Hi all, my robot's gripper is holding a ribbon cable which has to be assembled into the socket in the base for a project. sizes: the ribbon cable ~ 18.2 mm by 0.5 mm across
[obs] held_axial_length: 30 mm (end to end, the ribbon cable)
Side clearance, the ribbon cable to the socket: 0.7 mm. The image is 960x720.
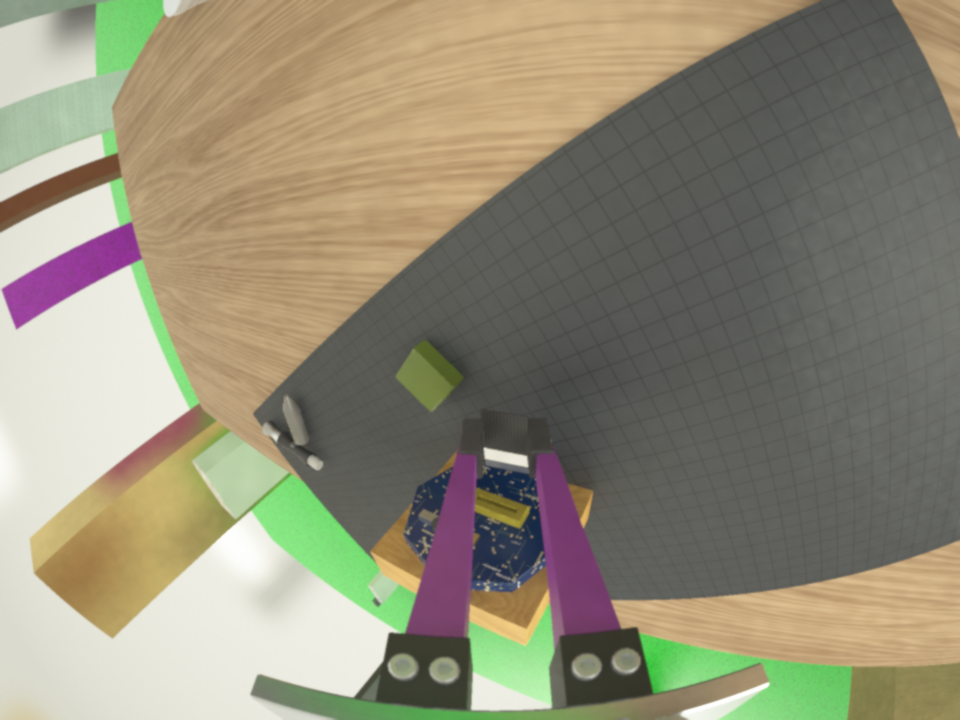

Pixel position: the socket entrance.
x=496, y=503
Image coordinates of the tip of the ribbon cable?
x=506, y=469
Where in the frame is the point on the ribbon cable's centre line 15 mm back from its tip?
x=505, y=442
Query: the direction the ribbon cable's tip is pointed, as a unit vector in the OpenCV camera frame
[0.08, 0.86, 0.51]
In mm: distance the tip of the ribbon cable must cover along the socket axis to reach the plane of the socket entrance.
21.1 mm
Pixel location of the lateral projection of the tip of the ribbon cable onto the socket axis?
x=493, y=472
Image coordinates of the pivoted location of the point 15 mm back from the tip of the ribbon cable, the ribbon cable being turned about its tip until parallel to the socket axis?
x=505, y=442
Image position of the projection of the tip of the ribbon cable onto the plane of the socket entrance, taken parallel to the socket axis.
x=508, y=500
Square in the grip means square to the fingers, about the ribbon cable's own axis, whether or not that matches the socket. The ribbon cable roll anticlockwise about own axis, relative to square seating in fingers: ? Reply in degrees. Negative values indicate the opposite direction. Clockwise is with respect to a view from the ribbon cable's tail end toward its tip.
-19
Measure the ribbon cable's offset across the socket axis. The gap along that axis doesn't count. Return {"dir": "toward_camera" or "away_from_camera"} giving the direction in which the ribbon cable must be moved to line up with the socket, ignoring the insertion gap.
{"dir": "toward_camera"}
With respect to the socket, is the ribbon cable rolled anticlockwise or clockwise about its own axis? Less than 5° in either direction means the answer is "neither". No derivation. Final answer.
anticlockwise
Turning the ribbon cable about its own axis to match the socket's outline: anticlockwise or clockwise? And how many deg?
9° clockwise
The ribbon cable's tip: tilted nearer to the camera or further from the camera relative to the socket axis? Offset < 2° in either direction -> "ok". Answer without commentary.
ok
